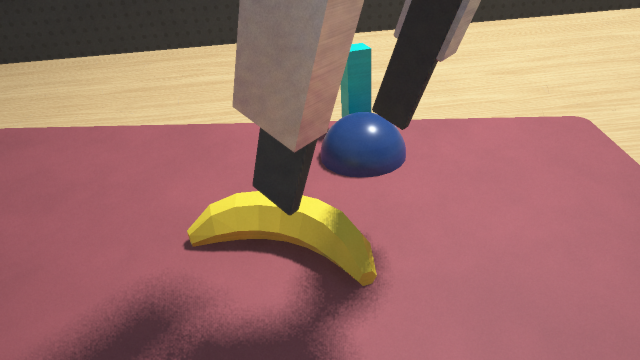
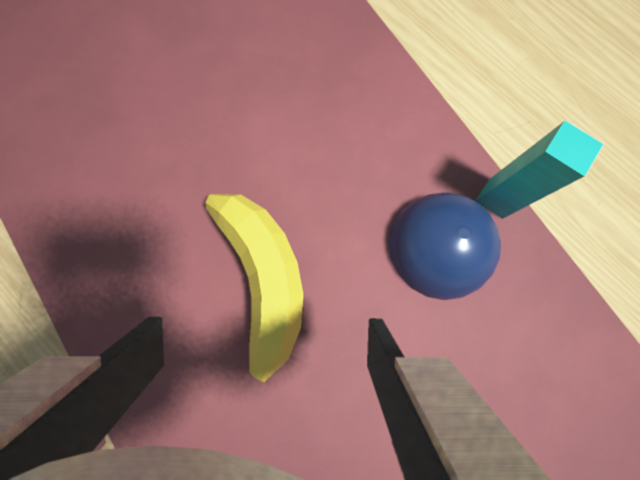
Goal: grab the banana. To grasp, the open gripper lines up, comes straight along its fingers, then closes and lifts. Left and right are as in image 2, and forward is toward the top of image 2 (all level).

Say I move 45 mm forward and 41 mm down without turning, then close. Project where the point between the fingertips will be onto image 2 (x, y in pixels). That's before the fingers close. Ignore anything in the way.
[277, 253]

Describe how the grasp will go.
It slips out of the fingers as they lift.
